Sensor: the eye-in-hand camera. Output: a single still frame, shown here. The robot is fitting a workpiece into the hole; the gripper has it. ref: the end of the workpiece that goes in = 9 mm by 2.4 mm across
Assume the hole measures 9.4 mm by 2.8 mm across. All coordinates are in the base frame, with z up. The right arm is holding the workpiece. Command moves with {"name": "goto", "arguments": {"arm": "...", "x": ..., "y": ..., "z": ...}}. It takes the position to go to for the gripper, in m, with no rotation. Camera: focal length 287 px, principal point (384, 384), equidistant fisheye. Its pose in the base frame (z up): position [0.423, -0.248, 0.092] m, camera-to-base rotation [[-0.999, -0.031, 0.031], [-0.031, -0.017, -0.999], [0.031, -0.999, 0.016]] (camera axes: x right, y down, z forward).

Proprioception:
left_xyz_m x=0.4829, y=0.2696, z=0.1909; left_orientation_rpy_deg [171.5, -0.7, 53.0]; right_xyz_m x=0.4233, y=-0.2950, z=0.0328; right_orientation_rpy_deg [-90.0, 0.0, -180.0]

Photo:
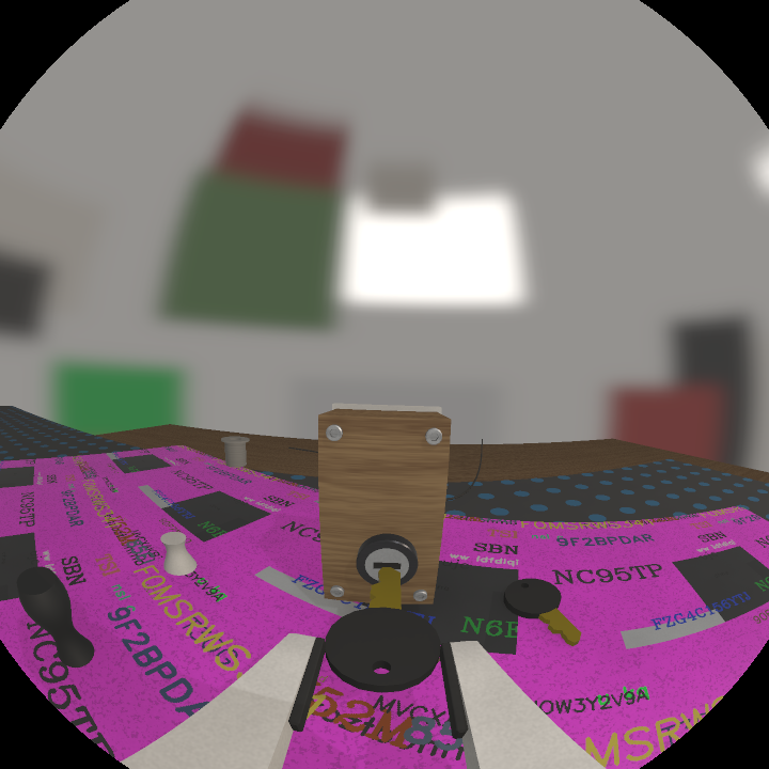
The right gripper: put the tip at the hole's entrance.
{"name": "goto", "arguments": {"arm": "right", "x": 0.4232, "y": -0.2973, "z": 0.0329}}
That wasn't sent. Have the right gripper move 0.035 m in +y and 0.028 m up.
{"name": "goto", "arguments": {"arm": "right", "x": 0.4233, "y": -0.2600, "z": 0.0608}}
